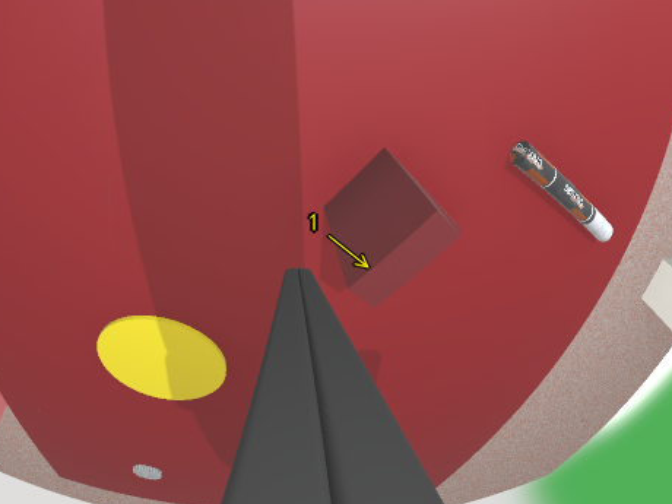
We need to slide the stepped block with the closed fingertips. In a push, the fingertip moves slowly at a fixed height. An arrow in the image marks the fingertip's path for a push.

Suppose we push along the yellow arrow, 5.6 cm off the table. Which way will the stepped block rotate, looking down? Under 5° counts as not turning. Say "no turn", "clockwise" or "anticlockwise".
anticlockwise
